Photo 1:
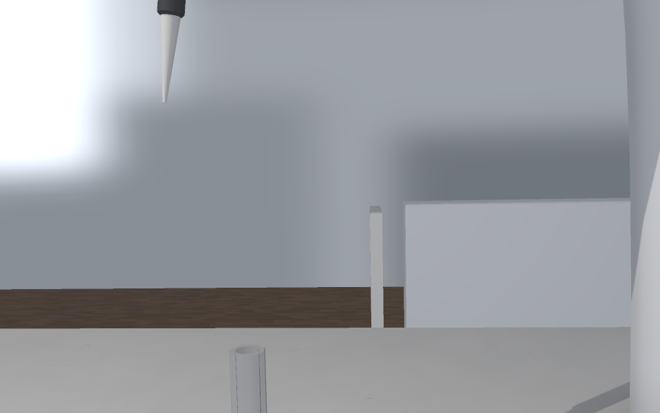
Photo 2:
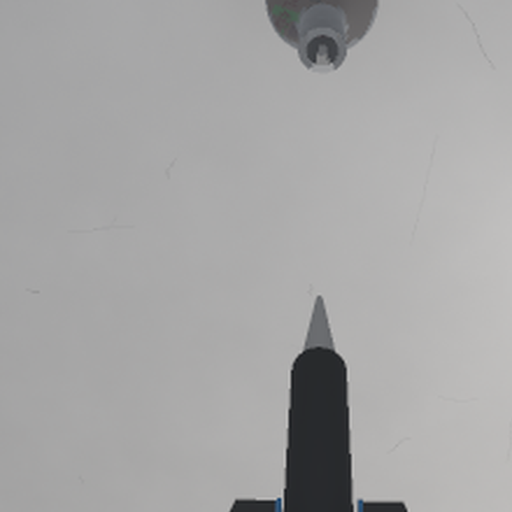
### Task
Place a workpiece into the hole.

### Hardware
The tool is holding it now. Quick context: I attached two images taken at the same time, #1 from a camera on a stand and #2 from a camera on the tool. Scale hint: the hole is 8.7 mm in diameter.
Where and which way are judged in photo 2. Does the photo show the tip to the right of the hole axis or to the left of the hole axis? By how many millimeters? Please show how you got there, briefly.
Tip at (319, 299), hole at (322, 50)
Gap along the axis ≈ 89.8 mm
Pushed straight in, it lands at (320, 140)
Its miss has a component of 2.4 px to the left
Scale that way ≈ 3.65 px/mm
Offset = 2.4 / 3.65 = 0.7 mm
=> 0.7 mm left
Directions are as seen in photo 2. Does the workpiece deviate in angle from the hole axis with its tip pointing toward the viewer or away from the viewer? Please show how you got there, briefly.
If it were straight, the workpiece would be seen about 30° from end-on
It's seen about 23° from end-on
Its back end leans 30 - 23 = 7° toward the viewer, so its tip points away from the viewer
=> away
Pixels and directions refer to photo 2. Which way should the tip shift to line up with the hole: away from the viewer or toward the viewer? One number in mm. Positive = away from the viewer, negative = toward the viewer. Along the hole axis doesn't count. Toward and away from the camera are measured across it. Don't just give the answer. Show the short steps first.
Photo 2: tip at (319, 299), hole at (322, 50)
Photo 1: tip at (164, 102), hole at (247, 350)
Let g be the gap along the axis, d the offset away from photo 2's camera, and s the offset to the right in photo 2
s ≈ -0.6 mm
In photo 2 it looks 48.9 mm out along the axis: 0.26 g + 0.97 d = 48.9
In photo 1 it looks 87.0 mm out along the axis: 0.95 g + 0.05 d - 0.3 s = 87.0
Solving: g = 90.0 mm, d = 26.3 mm
=> -26.3
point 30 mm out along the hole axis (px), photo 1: (244, 268)
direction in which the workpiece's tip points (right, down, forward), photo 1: [-0.10, 0.99, 0.09]
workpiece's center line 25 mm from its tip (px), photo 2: (319, 355)
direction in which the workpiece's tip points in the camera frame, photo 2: [0.01, -0.55, 0.83]
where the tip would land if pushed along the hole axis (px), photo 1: (175, 350)
